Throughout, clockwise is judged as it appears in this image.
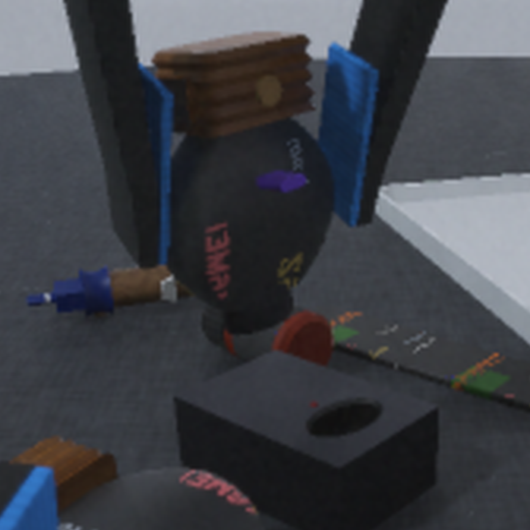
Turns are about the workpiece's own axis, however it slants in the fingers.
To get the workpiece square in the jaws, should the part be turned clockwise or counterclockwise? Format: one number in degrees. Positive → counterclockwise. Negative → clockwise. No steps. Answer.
-17
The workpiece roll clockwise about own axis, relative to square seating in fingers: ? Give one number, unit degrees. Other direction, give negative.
-17
